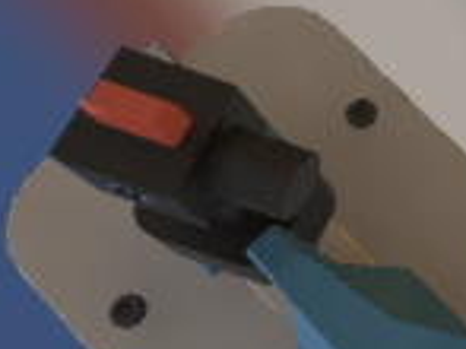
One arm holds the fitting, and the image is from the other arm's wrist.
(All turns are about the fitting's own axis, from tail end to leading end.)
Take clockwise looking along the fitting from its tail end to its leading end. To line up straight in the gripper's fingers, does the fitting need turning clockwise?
No
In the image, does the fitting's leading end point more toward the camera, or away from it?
Toward
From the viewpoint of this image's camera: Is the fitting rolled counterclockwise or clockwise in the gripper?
Counterclockwise
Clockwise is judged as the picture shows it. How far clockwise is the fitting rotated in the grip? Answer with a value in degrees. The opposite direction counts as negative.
-23.5
